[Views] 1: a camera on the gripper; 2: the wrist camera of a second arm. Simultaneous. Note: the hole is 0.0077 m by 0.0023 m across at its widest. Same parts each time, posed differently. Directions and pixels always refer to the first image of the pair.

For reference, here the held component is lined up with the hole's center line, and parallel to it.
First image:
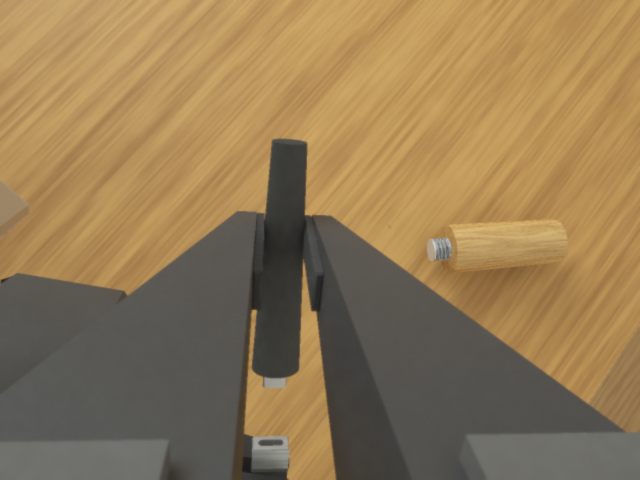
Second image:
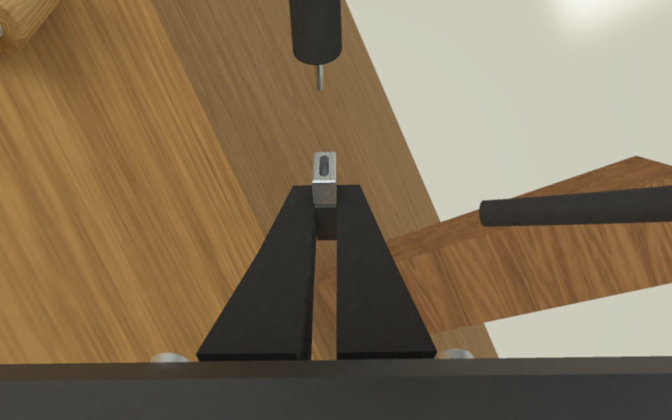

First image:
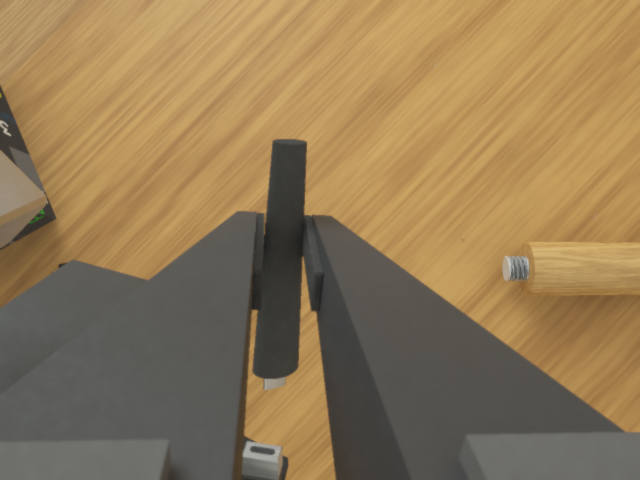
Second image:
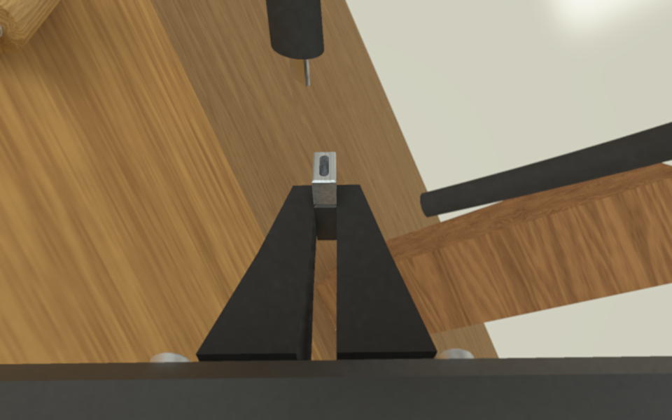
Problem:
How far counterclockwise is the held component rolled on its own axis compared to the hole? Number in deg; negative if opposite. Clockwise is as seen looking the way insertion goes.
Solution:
33
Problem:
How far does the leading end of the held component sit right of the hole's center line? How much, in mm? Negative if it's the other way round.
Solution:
3.4
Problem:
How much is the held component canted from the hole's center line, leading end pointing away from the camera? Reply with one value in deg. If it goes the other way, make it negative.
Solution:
0
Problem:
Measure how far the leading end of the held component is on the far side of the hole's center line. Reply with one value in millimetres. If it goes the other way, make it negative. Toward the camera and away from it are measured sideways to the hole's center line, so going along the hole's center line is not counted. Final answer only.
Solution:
3.3
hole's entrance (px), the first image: (262, 450)

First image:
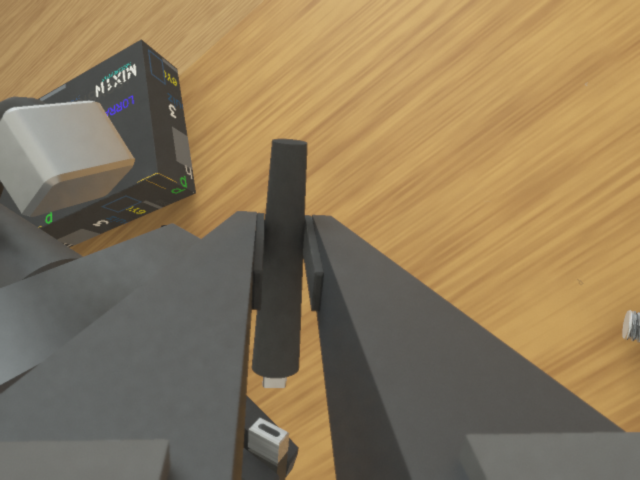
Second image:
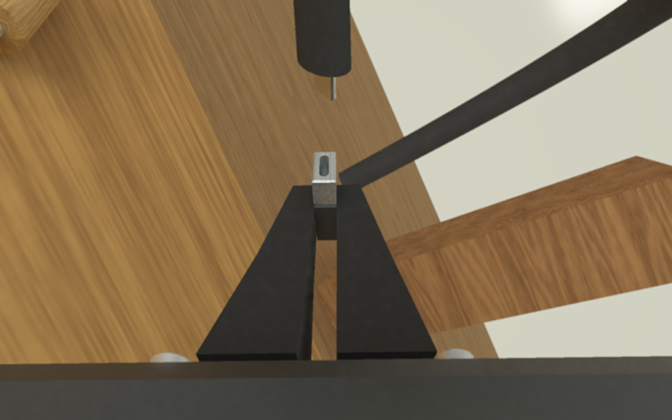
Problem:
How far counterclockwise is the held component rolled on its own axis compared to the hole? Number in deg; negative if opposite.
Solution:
35
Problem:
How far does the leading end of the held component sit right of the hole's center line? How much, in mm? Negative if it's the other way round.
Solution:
0.8
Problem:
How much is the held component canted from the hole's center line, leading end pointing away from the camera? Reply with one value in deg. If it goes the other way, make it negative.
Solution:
0
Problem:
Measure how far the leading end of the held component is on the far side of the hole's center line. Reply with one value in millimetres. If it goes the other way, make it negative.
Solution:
-1.6
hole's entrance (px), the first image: (269, 430)
